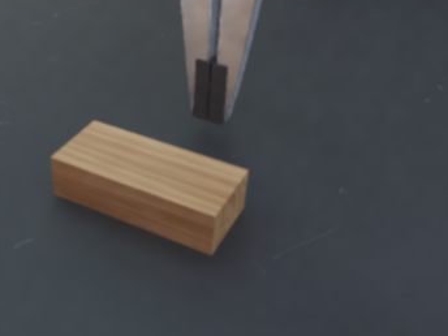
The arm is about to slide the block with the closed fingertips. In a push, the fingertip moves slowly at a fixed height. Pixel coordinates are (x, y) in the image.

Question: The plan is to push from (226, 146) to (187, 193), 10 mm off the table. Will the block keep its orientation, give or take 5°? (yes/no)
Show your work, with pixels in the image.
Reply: In the image, it goes mostly down.
The center of mass is at (147, 182).
The push's line passes right of the center of mass.
Pushing down, right of the center of mass, turns it clockwise.
Answer: no
